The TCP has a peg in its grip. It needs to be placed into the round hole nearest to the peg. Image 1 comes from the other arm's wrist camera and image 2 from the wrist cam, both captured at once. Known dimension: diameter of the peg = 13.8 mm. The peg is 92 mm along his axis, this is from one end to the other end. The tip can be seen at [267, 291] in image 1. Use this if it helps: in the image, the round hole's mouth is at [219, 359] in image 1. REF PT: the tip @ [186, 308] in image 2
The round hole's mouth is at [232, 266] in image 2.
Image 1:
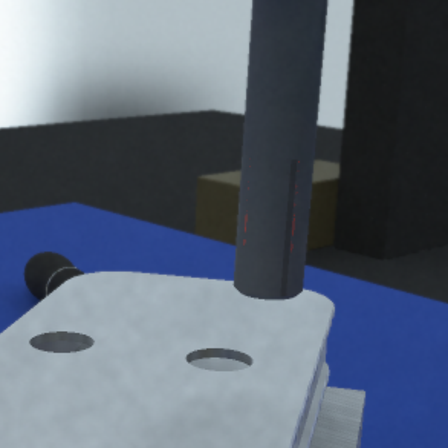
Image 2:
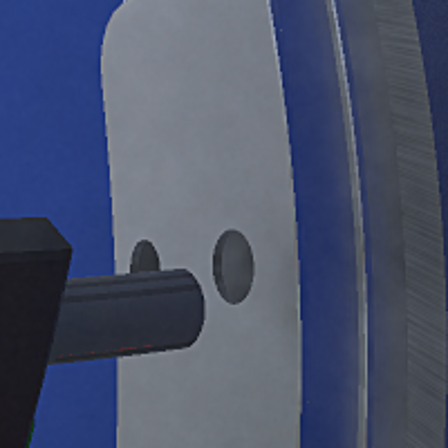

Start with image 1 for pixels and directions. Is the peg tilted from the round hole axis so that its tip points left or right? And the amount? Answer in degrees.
Left, 1°
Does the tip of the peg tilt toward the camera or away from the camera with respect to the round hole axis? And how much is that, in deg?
0°
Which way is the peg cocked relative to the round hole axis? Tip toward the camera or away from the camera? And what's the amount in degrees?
0°
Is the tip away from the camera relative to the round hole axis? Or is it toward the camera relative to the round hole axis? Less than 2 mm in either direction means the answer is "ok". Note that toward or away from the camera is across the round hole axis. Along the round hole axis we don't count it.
Toward
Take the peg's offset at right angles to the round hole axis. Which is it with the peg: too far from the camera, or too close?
Too close to the camera, 7.2 mm.
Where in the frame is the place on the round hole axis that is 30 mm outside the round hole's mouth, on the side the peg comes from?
[226, 220]
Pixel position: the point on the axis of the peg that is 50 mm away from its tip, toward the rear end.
[287, 32]
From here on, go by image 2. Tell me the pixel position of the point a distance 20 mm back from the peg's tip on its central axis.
[86, 319]
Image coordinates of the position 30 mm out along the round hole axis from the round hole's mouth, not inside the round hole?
[98, 282]
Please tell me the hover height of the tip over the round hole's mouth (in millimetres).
17.5 mm
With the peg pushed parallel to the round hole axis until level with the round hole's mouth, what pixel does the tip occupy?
[264, 296]
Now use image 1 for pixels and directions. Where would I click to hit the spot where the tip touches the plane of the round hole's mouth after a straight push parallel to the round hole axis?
[262, 373]
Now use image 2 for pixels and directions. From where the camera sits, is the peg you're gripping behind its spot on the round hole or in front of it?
In front
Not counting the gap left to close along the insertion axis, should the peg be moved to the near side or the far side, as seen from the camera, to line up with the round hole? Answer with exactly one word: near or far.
far
